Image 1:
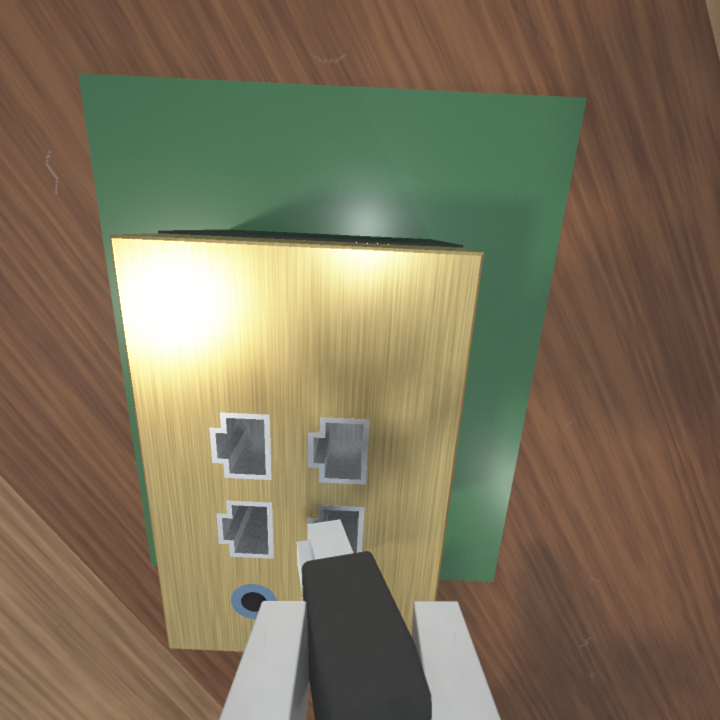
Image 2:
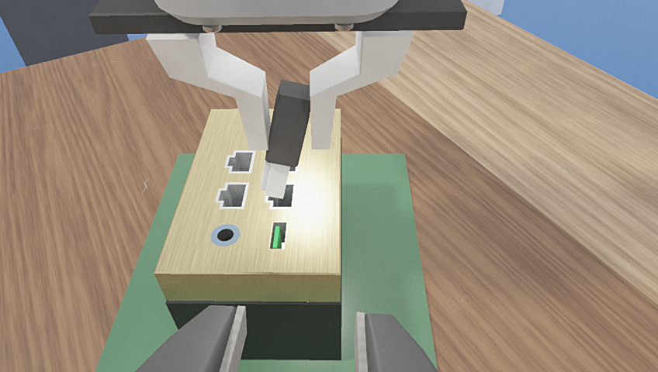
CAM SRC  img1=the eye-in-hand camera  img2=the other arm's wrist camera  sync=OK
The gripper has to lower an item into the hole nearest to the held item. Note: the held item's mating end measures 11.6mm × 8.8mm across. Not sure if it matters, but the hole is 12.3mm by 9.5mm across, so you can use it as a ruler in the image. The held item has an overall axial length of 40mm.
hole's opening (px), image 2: (283, 195)
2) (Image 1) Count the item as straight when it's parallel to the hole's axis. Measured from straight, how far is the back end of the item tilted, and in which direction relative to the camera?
14.1°, toward the camera
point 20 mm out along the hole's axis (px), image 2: (278, 156)
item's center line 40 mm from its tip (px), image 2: (295, 90)
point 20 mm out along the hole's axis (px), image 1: (333, 624)
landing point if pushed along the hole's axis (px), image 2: (275, 196)
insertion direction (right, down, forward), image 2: [0.01, 0.72, 0.70]
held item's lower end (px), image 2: (274, 189)
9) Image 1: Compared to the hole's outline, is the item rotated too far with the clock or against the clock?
against
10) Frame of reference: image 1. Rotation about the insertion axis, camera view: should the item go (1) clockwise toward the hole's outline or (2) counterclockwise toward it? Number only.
1
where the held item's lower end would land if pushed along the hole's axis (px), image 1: (326, 535)
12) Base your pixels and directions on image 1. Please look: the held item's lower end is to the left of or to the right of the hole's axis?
left
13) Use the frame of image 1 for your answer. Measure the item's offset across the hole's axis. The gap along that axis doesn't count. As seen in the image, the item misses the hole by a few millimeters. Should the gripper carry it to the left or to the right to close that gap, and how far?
To the right, 2.9 mm
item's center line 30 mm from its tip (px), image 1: (360, 677)
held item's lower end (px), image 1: (324, 548)
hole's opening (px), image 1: (340, 534)
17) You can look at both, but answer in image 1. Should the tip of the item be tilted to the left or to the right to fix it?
The tip should be tilted to the right.
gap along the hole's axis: 3.8 mm
